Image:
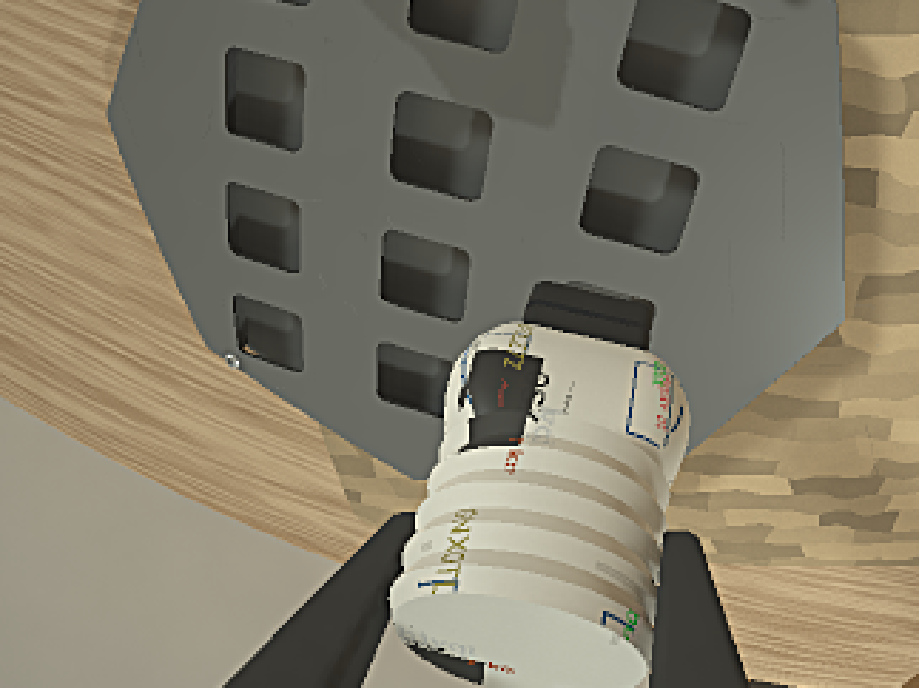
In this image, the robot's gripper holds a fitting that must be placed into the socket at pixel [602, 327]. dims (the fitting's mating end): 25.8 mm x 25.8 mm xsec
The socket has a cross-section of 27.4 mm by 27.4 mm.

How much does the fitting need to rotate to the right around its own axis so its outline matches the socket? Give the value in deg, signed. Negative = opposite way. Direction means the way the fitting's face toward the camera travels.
2
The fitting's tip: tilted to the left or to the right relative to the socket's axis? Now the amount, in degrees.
1° left
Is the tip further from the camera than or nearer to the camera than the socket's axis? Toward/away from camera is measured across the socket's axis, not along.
nearer
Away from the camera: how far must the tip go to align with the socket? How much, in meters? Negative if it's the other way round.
0.0339
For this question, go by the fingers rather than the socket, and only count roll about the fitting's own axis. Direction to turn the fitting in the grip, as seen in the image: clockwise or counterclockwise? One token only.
counterclockwise
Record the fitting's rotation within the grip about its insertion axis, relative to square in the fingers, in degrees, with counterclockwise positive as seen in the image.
-14°
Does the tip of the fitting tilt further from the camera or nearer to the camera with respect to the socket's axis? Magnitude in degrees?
0°
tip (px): (584, 336)
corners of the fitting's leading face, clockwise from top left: (537, 278), (651, 305), (628, 388), (523, 364)
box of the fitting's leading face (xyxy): [523, 278, 651, 388]
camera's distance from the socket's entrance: 22.8 cm
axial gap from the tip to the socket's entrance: 0.0472 m
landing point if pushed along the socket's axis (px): (614, 227)
